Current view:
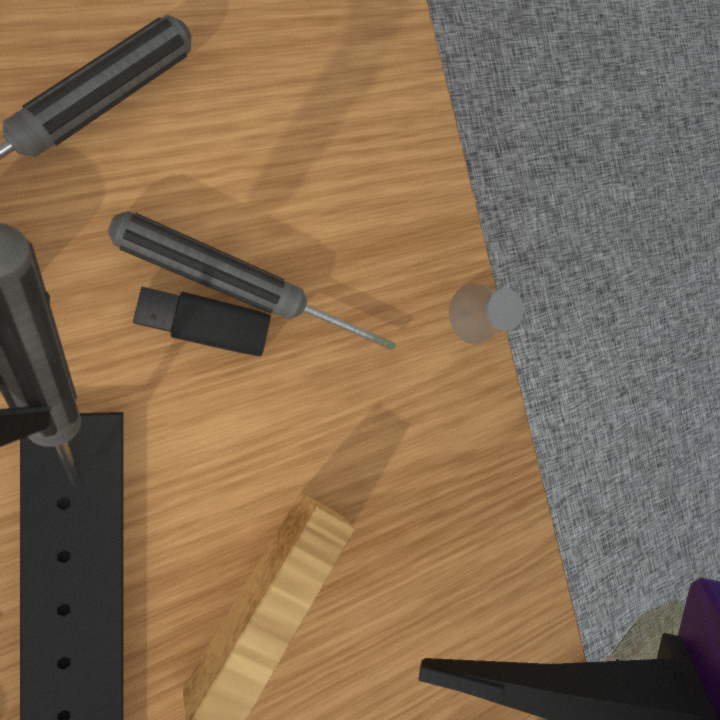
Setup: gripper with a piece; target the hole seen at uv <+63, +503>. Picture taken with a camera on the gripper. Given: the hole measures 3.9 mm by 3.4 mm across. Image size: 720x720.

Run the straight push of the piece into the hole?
Not yet. Swing the piece's rear end 32 degrees down in the image, pivoting on its tip. Shift the piece 4.1 mm left and 7.0 mm down in the image. Then guide it straight in.
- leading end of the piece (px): [77, 482]
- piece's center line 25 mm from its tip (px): [63, 449]
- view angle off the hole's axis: 15 degrees
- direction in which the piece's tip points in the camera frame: [-0.28, 0.53, 0.80]

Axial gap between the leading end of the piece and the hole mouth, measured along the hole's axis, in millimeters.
Unclear when looking along the axis: about 0 to 9 mm. A side view would settle it.
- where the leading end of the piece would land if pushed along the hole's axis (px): [79, 479]
